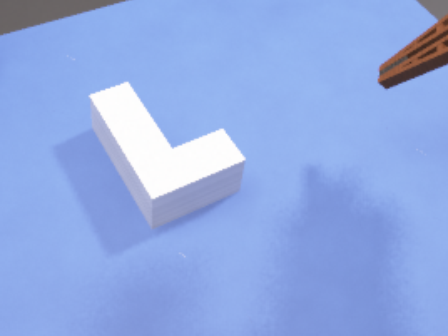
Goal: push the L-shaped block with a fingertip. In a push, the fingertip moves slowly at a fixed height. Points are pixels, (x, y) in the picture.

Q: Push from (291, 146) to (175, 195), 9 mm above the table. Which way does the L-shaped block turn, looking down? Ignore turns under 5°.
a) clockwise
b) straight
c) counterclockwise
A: a
